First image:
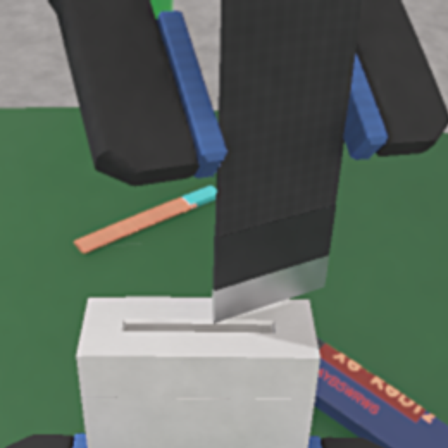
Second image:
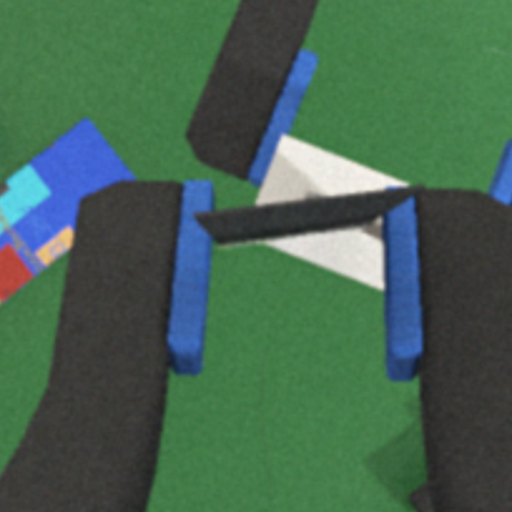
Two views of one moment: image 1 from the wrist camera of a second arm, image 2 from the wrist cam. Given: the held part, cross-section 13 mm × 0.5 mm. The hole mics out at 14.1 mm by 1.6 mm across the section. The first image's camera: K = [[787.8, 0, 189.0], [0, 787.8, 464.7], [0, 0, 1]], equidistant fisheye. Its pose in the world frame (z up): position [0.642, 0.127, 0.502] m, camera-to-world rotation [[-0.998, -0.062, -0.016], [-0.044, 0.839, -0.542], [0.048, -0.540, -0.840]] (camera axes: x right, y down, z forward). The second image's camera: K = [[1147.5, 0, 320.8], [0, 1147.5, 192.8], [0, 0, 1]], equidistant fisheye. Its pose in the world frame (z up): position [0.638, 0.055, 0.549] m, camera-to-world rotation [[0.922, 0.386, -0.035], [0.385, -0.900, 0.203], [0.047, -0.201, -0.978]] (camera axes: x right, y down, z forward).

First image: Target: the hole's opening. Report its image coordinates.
[198, 325]

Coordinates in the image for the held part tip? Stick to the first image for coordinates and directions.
[270, 303]

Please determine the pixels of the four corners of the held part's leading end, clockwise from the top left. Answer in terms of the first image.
[212, 320], [321, 284], [323, 287], [214, 323]

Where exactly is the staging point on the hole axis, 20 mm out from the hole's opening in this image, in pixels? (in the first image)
[200, 130]

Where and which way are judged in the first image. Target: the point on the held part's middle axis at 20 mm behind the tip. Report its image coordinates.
[285, 122]

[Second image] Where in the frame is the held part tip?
[291, 236]

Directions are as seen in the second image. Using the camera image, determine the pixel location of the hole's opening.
[377, 229]

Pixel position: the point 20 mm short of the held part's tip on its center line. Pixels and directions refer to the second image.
[298, 223]

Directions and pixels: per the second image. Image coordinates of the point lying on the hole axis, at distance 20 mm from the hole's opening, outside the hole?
[395, 240]

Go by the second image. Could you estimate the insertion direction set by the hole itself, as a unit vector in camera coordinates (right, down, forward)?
[-0.02, -0.01, 1.00]

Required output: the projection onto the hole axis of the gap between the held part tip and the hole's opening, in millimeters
0.5

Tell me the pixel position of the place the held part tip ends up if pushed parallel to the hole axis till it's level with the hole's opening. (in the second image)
[291, 236]

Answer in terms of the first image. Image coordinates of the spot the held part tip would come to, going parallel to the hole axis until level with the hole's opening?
[269, 306]

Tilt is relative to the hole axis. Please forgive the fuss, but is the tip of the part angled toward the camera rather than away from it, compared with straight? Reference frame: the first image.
No

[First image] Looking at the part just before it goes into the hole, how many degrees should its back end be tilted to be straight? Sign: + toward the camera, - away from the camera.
-6°

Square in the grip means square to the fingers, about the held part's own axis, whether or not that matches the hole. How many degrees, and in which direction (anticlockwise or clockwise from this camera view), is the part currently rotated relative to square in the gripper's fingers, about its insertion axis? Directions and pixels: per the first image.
9°, anticlockwise

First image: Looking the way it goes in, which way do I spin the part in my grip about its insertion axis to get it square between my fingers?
Clockwise

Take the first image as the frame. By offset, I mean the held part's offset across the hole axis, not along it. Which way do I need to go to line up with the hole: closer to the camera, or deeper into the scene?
Closer to the camera.

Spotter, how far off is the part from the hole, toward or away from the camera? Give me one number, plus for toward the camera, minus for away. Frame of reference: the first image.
-3.8 mm

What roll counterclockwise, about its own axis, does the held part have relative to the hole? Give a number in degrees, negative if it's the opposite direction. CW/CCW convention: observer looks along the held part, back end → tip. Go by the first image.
+29

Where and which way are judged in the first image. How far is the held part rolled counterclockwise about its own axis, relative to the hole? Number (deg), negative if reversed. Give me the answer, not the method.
+29

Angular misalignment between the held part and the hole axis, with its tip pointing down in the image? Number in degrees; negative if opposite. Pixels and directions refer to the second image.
+5

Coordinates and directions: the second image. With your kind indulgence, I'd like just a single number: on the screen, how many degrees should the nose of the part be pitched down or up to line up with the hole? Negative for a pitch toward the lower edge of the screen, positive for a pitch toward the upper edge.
+5°

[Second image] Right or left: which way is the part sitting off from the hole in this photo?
left

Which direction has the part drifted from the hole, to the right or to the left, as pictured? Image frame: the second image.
It has drifted to the left.
